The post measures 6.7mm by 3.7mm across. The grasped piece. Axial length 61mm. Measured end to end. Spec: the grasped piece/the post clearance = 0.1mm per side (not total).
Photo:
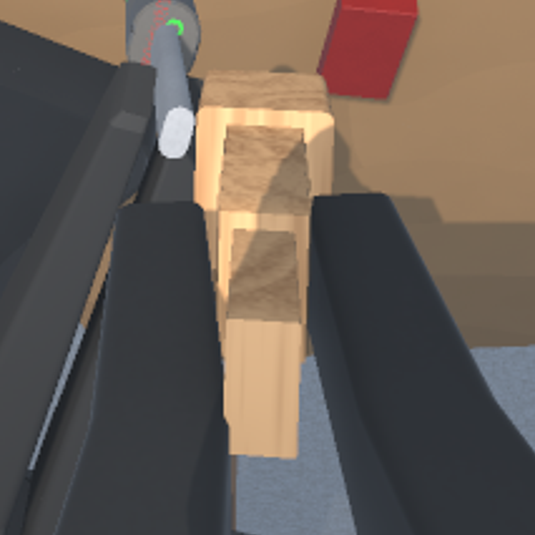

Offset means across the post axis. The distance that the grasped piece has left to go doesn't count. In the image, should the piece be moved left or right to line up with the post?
Left
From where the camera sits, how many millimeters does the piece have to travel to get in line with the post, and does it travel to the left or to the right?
10.2 mm, to the left
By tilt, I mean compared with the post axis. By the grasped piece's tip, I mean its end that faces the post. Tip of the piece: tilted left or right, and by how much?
Right by 6.2°
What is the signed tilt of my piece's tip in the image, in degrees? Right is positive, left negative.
6.2°
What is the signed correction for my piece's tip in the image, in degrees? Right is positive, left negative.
-6.2°
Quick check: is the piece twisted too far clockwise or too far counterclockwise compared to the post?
counterclockwise
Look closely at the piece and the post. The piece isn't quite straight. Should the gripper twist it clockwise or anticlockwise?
clockwise
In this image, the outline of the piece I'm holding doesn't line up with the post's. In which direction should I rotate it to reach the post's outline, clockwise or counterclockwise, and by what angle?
Clockwise, 13.8°.
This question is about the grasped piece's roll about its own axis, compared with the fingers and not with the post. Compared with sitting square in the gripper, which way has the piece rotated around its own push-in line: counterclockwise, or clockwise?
It has rotated clockwise, by 3.6 degrees.
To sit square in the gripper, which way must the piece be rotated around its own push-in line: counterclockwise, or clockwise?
It must be rotated counterclockwise, by 3.6 degrees.
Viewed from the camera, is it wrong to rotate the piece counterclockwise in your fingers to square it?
No
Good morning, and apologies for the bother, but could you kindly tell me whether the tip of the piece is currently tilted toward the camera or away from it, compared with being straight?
Away
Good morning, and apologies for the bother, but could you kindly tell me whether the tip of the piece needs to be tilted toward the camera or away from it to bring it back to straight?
Toward
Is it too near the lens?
No
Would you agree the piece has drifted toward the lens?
No
